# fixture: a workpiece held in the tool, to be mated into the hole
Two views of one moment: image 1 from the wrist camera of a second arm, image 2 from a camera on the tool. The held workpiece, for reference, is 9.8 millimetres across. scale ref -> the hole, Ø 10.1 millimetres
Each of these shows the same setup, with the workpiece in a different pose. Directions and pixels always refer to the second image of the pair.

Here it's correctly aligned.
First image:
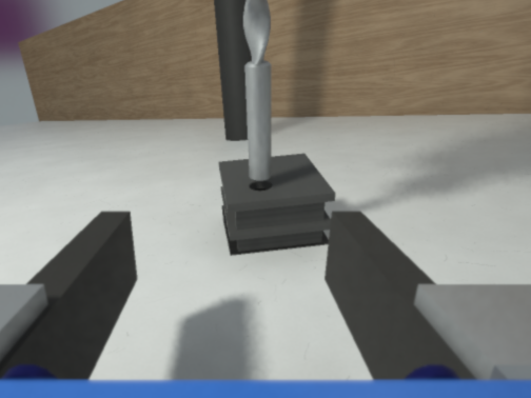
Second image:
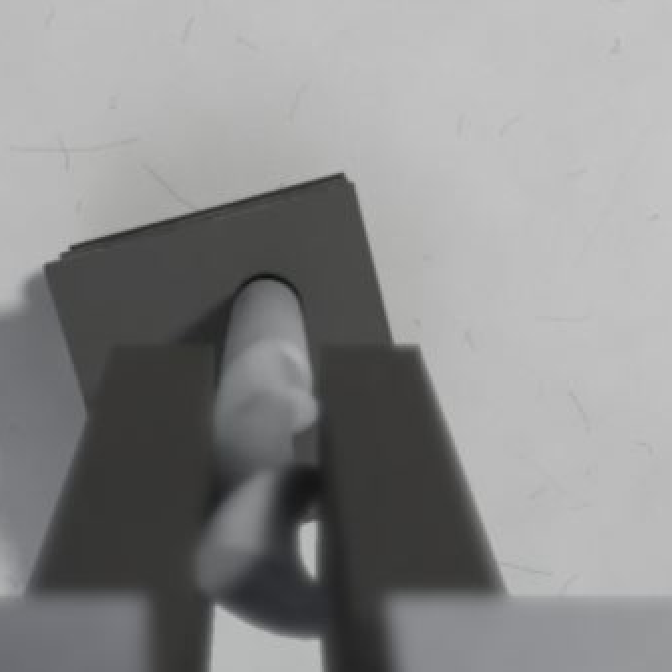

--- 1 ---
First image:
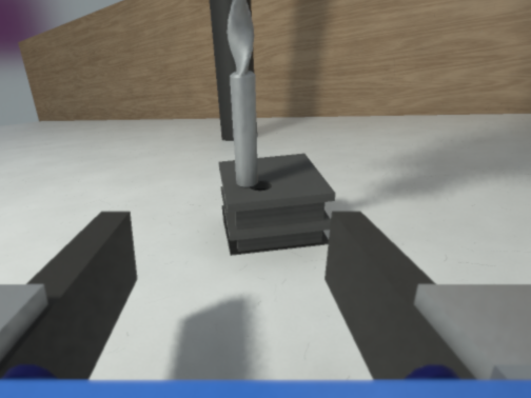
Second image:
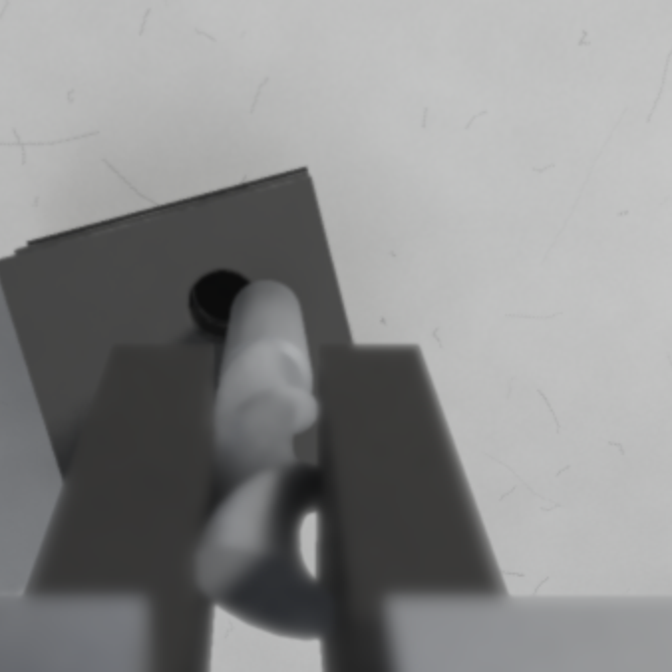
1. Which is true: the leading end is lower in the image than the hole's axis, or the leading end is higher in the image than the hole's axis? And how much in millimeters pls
lower, 1.0 mm
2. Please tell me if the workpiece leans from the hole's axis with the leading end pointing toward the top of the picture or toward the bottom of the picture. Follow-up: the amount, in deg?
0°

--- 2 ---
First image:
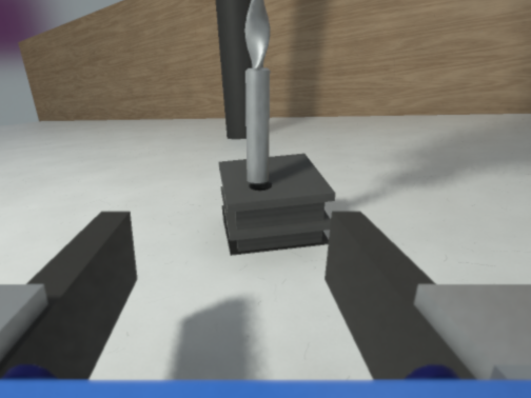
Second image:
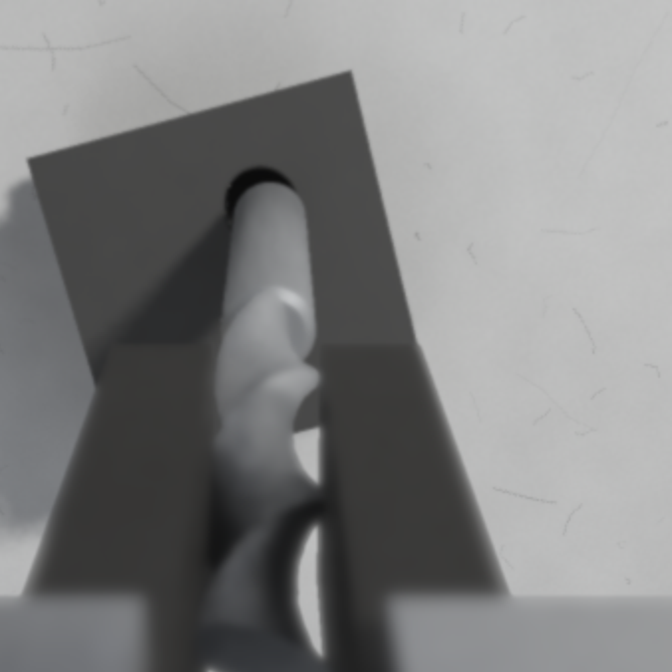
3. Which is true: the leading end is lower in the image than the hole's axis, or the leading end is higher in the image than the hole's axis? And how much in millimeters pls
lower, 1.5 mm
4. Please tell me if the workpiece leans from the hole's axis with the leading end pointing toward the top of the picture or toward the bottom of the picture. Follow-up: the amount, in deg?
up, 10°

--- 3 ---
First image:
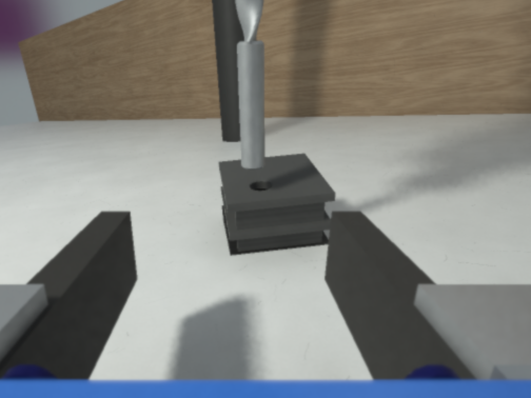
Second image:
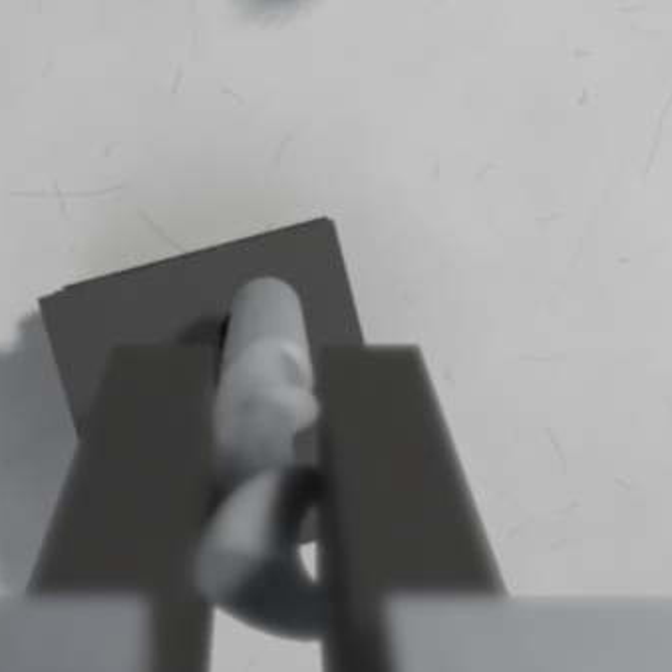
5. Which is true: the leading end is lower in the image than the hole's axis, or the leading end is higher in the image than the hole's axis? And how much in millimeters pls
higher, 5.3 mm
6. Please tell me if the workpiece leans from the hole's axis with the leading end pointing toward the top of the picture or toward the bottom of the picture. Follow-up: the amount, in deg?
up, 5°
